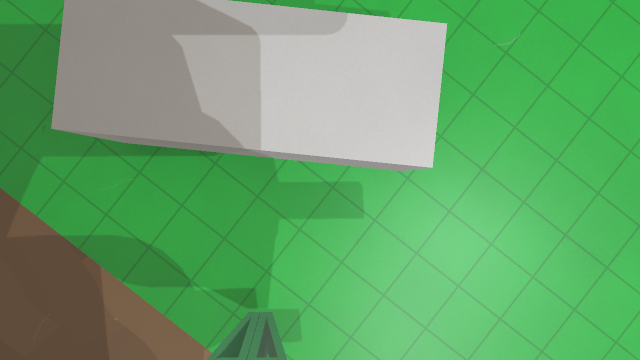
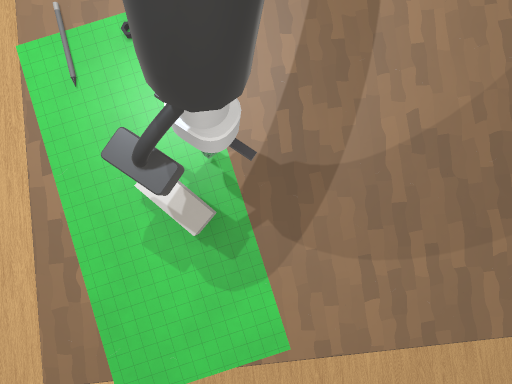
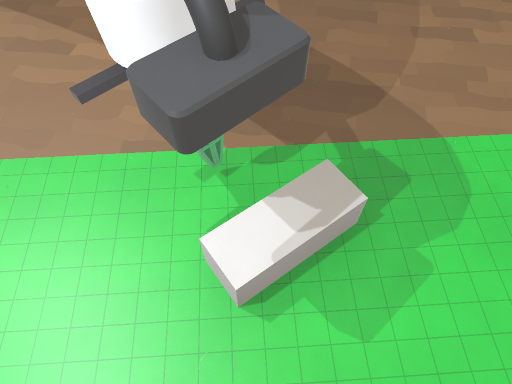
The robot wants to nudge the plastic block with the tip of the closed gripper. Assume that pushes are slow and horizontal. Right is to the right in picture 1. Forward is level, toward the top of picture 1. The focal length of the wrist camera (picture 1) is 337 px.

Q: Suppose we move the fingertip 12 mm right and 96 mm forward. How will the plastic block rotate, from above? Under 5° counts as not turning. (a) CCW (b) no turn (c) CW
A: a
